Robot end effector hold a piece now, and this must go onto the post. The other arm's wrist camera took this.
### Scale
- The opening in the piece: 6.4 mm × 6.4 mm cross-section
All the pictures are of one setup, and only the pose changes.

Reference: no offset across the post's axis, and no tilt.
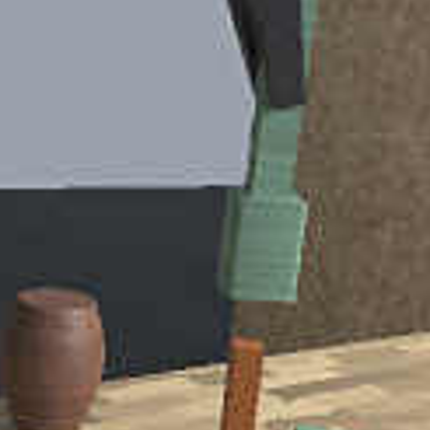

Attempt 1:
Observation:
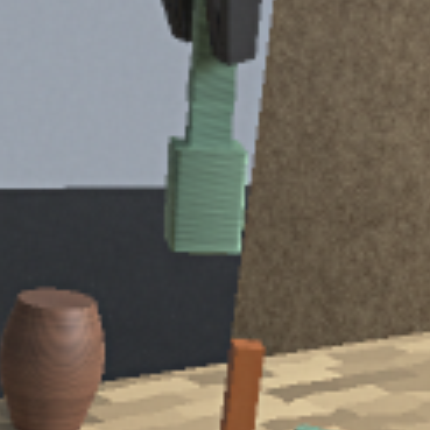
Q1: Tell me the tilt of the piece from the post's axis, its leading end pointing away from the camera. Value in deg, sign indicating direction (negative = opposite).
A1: 3
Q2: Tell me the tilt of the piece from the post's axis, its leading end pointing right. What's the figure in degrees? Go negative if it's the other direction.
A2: 2
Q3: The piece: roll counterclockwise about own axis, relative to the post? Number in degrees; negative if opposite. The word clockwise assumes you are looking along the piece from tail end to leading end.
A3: 0
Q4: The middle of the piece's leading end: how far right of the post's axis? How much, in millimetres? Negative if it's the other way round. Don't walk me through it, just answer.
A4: -11.8
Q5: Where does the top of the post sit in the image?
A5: (247, 344)

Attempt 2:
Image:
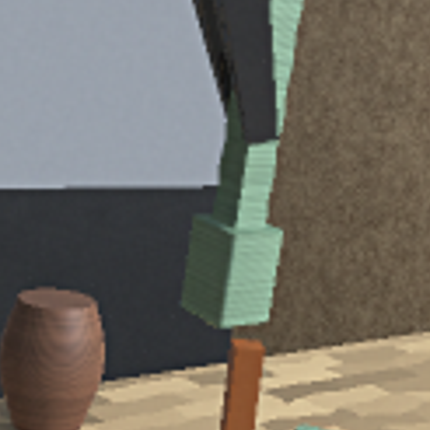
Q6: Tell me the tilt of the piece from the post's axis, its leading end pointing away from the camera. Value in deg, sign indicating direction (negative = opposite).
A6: 3
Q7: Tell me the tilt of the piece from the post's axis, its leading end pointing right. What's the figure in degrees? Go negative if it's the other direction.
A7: -2
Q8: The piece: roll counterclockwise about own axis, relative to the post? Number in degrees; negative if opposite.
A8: 30
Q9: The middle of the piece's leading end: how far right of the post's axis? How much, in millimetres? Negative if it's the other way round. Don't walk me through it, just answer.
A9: -5.7
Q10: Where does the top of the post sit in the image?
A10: (247, 344)

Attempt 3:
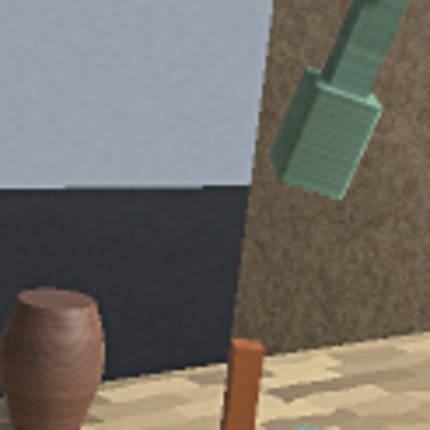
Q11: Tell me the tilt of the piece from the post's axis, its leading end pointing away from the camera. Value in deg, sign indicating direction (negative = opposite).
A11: 10
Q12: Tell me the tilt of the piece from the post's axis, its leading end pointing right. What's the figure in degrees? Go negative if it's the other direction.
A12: -15
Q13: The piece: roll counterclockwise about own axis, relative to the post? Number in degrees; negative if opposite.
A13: 0
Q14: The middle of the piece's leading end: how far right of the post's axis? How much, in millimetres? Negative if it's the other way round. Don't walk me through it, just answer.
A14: 6.8
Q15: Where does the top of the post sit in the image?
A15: (247, 344)

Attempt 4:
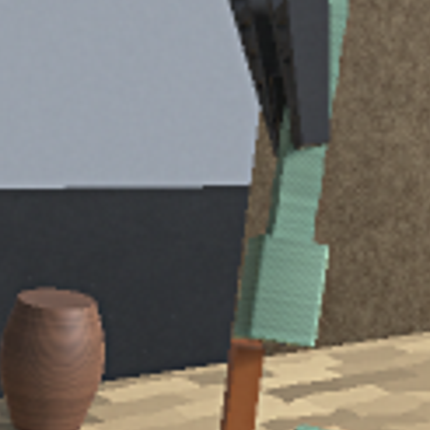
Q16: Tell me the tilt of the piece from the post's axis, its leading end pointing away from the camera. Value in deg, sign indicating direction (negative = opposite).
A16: -17
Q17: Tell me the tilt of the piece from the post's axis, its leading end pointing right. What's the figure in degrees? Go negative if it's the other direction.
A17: -1
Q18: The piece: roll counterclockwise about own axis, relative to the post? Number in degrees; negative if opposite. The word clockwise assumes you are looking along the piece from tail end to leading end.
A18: -1
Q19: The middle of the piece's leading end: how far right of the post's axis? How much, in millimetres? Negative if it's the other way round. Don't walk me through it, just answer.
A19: 4.9
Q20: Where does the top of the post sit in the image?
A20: (247, 344)

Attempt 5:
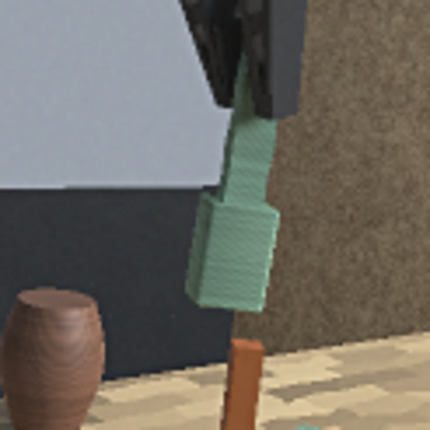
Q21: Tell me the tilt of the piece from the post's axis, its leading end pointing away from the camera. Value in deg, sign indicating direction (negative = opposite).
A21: -3
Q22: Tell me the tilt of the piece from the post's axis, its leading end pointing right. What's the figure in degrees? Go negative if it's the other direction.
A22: -3
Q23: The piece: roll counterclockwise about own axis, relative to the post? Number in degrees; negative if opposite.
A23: 1
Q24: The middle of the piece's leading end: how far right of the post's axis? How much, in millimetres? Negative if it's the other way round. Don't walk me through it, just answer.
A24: -6.2
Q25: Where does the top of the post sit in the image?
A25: (247, 344)
